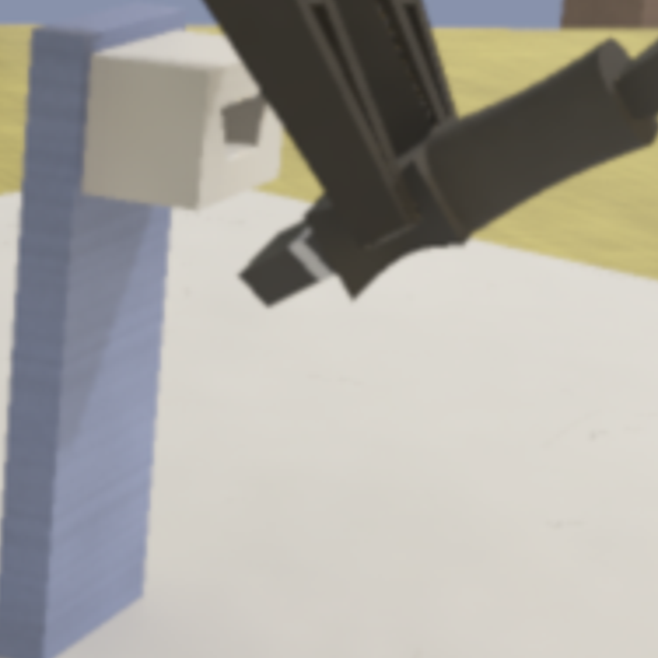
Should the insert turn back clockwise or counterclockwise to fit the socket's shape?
clockwise
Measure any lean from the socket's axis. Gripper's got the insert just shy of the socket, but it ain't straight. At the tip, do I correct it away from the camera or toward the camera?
Toward
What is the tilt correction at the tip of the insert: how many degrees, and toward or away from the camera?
8° toward the camera
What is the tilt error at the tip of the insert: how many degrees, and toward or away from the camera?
8° away from the camera
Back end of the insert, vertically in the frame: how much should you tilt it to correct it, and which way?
33°, down
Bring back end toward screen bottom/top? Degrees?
Toward screen bottom, 33°
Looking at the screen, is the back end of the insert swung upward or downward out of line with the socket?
upward
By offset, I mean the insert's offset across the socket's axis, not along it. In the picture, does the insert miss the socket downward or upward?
It misses downward in the picture.
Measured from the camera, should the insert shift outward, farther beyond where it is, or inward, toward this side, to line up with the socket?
Outward
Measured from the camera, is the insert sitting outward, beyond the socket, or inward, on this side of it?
Inward
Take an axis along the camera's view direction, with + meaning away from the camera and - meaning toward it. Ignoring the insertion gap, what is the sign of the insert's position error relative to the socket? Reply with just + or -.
-
